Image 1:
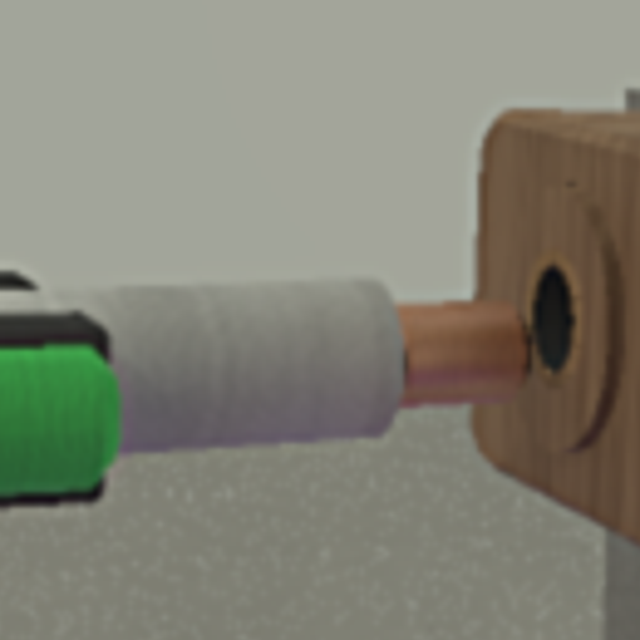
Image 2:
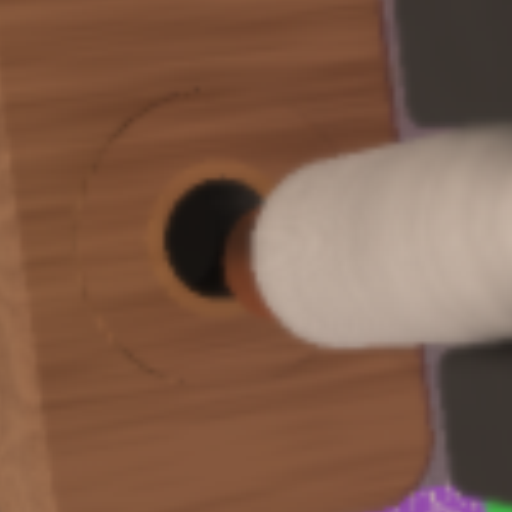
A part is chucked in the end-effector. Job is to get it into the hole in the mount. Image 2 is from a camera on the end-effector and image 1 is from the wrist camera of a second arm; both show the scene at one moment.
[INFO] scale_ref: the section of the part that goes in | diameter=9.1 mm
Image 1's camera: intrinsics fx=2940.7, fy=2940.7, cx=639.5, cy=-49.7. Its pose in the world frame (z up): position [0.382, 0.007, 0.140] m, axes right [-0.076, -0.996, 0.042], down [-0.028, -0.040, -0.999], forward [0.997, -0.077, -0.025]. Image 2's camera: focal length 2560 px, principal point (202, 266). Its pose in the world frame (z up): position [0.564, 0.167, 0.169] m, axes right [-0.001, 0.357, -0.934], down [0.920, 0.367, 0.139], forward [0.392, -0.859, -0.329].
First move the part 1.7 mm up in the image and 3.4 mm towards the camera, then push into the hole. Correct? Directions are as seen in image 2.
Not yet. Tilt the part's tail end 4 degrees down in the image, pivoting on its tip. Then make that move, and slide it straight in.
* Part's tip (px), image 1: (516, 349)
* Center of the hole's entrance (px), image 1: (553, 318)
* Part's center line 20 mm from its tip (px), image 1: (307, 360)
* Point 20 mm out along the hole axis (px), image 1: (338, 324)
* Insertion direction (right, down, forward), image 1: [0.91, 0.03, 0.42]
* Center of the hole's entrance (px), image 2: (221, 238)
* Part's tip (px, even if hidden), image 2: (272, 263)
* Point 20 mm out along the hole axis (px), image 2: (317, 242)
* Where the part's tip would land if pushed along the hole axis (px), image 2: (261, 262)
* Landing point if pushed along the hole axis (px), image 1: (542, 349)
